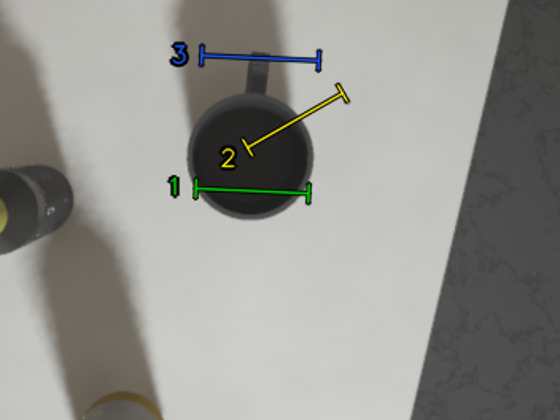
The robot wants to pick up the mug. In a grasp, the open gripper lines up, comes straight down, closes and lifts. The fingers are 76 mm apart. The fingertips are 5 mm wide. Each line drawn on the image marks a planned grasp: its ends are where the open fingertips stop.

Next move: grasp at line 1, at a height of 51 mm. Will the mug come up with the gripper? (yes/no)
no
